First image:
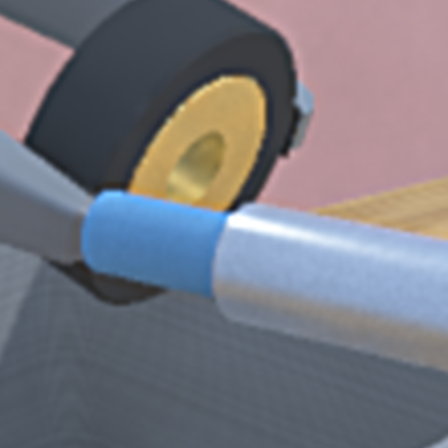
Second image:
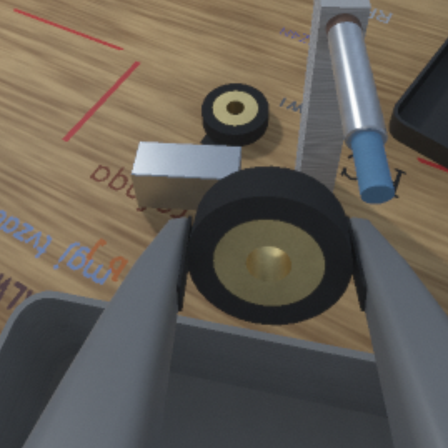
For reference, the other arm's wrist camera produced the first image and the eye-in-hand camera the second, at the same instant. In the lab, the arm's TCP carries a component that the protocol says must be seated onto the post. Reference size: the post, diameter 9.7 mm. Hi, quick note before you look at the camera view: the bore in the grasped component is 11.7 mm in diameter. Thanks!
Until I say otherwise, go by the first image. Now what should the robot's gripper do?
Swing the component's tail end 19.9 degrees toward the bottom of the picture and 4.2 degrees away from the viewer, pivoting on its leading end. Shift the component 9.5 mm toward the bottom of the picture and 29.3 mm toward the viewer. Then guide it straight on.
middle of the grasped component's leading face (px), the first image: (195, 171)
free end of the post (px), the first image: (106, 231)
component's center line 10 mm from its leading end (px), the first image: (140, 134)
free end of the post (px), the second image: (377, 195)
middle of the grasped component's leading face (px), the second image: (270, 228)
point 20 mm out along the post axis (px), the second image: (391, 264)
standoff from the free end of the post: 8.5 mm
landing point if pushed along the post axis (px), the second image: (270, 201)
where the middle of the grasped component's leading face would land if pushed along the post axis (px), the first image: (250, 181)
